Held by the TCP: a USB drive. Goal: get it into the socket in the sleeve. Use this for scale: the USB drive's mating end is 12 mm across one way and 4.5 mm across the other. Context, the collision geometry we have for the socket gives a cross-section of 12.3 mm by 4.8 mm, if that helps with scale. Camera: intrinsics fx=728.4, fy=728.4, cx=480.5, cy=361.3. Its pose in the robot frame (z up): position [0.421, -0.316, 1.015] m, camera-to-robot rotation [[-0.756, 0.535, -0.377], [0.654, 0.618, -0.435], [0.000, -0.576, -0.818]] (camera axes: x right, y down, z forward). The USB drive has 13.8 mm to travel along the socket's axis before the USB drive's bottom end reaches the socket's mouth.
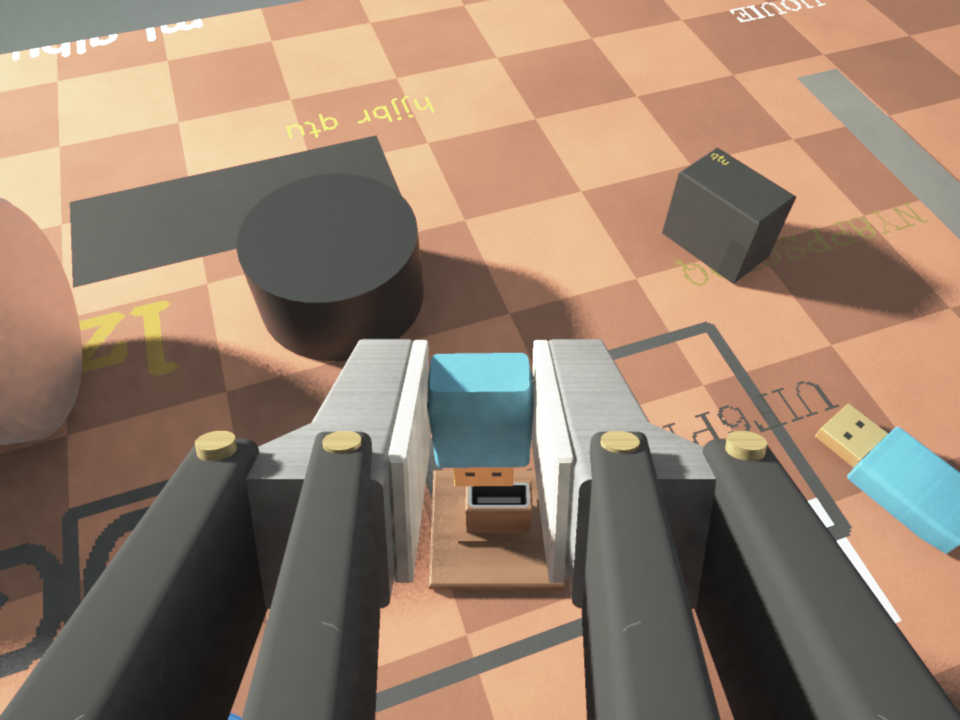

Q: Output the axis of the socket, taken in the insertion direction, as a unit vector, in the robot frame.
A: [0.00, 0.00, -1.00]

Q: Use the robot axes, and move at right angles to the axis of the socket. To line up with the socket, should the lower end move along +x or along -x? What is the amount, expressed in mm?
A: -x, 4.1 mm

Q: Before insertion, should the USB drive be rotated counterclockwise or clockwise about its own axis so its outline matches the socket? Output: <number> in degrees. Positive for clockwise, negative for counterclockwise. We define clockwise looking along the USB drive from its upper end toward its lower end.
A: 0.0

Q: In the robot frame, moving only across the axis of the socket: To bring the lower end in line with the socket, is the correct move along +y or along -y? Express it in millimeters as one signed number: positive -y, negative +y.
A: -0.5

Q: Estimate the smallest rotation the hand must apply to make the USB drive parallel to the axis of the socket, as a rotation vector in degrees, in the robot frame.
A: [0, -1, 0]

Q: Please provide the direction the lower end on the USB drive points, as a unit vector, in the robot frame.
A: [-0.02, 0.01, -1.00]

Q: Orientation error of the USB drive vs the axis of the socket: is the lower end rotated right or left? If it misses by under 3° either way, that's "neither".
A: neither

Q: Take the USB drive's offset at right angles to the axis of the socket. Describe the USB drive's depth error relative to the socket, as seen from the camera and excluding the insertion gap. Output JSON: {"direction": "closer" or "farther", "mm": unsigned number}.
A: {"direction": "closer", "mm": 2.4}

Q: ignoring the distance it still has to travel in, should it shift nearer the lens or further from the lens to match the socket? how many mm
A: further from the lens, 2.4 mm

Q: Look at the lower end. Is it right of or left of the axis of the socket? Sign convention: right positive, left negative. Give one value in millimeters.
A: -3.3

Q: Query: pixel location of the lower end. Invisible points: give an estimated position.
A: x=484, y=476

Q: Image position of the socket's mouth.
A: x=498, y=494

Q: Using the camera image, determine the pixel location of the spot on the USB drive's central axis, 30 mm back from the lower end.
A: x=480, y=400

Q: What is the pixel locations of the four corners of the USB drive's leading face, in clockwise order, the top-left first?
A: x=455, y=467, x=512, y=466, x=513, y=486, x=454, y=486

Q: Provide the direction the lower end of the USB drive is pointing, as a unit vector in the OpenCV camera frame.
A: [0.02, 0.57, 0.82]

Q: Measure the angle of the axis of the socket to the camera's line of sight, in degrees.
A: 24.8°

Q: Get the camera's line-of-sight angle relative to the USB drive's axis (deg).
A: 25.6°

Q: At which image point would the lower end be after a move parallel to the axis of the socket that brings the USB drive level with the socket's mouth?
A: x=483, y=504
